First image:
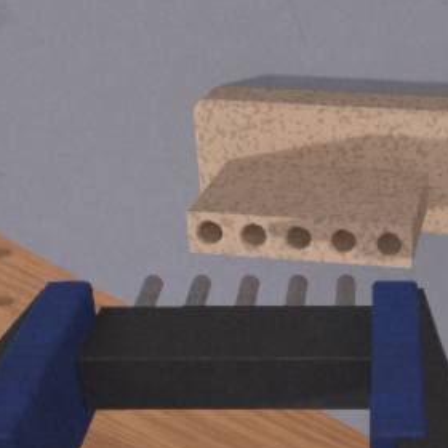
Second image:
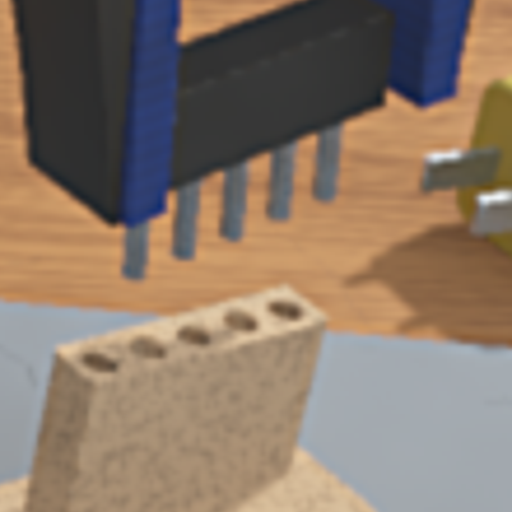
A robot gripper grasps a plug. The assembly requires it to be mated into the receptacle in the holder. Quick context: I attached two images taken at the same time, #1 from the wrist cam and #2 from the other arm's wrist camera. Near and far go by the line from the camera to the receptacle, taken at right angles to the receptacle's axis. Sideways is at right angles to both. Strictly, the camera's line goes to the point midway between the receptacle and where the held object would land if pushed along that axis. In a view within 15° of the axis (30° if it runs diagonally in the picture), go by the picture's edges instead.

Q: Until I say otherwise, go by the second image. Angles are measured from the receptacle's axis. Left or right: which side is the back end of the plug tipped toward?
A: Left

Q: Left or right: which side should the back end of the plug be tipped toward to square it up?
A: Right

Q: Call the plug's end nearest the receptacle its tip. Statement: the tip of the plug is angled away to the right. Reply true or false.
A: true

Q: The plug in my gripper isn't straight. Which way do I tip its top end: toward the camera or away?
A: Away from the camera.

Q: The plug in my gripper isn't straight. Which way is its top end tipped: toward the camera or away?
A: Toward the camera.

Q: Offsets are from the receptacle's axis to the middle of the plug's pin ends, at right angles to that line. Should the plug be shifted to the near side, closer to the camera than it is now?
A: Yes

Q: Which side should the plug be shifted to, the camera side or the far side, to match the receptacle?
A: The camera side, 5.7 mm.

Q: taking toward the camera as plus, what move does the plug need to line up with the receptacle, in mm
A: +5.7 mm

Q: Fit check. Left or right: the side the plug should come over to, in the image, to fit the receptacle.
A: Left

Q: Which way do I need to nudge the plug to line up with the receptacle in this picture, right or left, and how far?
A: Left, 1.7 mm

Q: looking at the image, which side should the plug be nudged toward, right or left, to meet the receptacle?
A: left
